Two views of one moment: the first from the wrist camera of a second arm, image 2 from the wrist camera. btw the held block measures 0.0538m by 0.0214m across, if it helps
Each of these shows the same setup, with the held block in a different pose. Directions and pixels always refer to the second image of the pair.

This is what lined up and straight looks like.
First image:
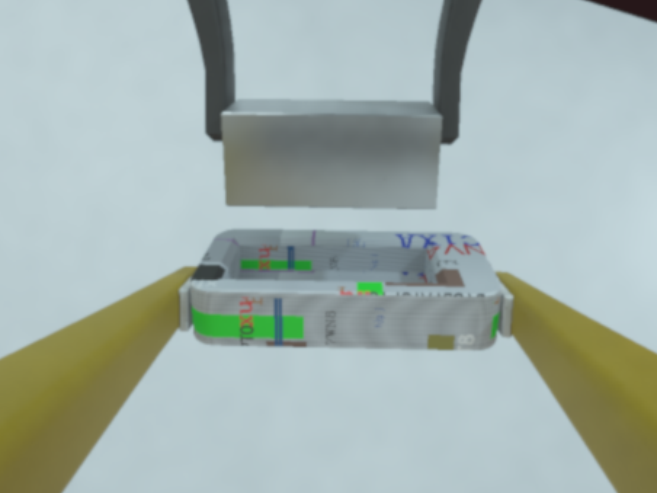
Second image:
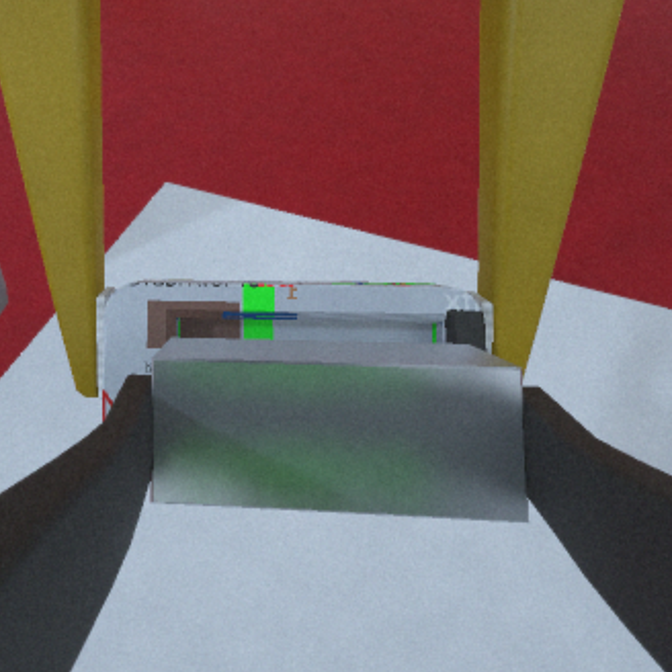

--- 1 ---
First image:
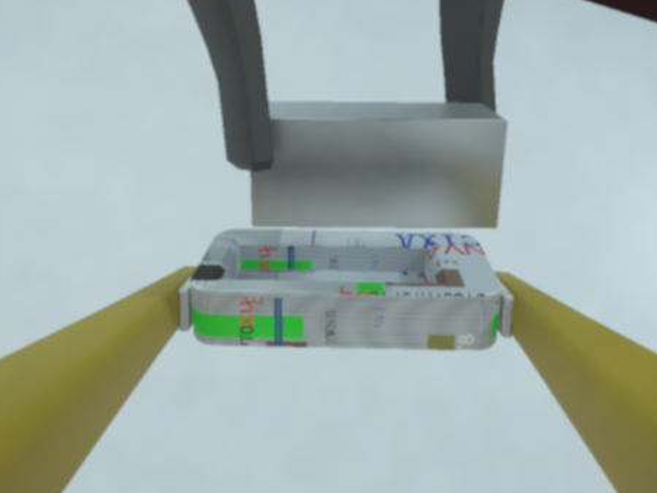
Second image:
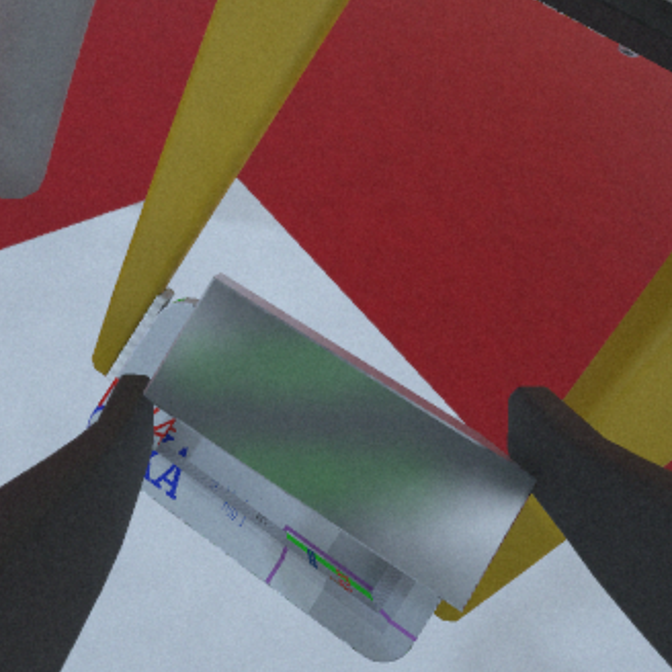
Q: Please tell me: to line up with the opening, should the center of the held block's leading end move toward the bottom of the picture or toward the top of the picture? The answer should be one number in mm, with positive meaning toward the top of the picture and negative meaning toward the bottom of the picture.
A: -22.5
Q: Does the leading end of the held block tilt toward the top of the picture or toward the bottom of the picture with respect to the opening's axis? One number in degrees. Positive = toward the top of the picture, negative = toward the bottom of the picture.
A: 0
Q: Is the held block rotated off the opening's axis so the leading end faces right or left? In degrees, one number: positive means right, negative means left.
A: 0
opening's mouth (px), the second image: (294, 485)

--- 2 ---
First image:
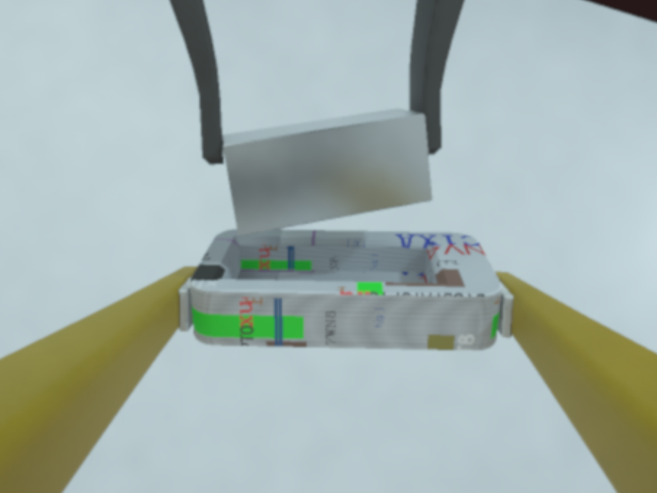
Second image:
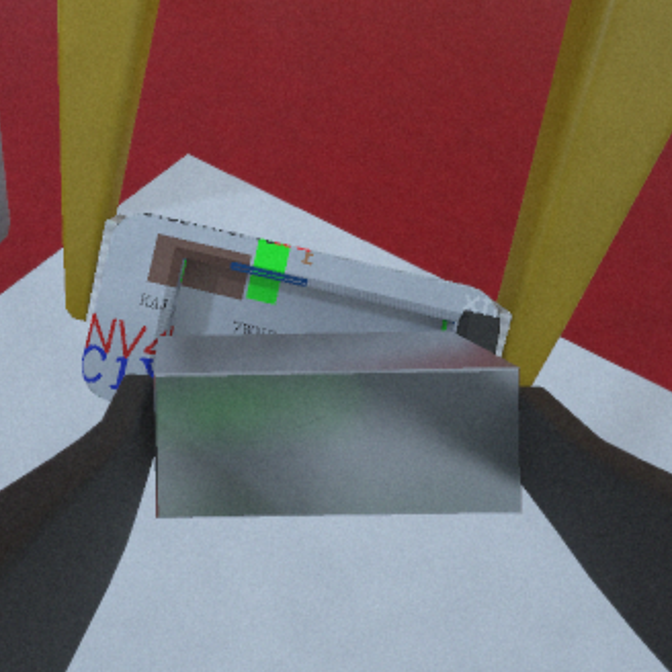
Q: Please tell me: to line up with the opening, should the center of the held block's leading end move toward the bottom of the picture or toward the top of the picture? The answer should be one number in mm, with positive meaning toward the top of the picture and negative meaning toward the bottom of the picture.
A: 5.9
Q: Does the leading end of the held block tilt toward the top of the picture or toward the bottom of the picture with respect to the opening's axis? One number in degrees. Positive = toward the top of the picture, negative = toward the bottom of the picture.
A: 6
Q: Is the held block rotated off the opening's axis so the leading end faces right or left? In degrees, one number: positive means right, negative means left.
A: -7
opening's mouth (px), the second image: (303, 348)
